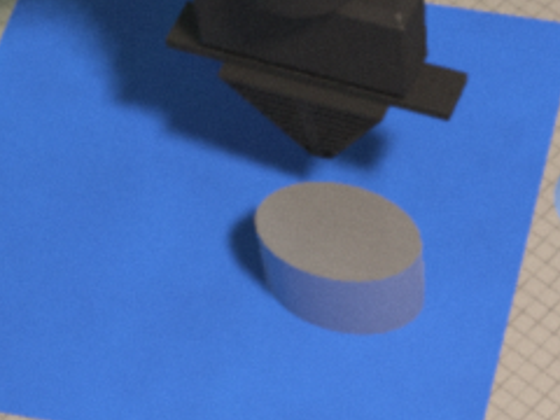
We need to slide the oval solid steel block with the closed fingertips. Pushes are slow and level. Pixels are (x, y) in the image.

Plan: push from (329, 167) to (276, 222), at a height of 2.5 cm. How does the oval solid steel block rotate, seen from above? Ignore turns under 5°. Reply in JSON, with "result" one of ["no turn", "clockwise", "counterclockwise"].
{"result": "counterclockwise"}
